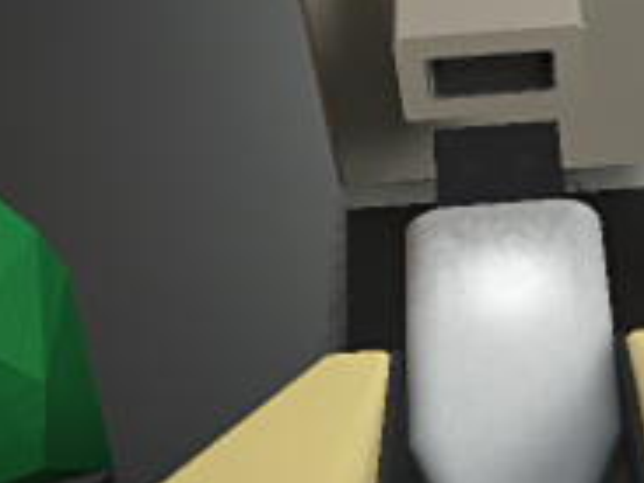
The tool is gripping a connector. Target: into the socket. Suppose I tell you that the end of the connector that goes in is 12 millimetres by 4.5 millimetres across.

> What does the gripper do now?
It's lined up and straight, so push it straight in.
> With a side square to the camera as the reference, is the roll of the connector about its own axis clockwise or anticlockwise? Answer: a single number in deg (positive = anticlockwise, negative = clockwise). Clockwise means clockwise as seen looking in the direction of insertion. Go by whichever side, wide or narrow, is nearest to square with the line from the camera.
2
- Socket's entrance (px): [491, 74]
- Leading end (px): [497, 139]
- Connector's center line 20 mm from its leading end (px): [507, 297]
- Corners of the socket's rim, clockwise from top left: [426, 60], [552, 50], [554, 88], [432, 97]
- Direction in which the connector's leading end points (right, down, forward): [-0.05, -0.76, 0.65]
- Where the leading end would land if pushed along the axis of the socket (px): [494, 74]
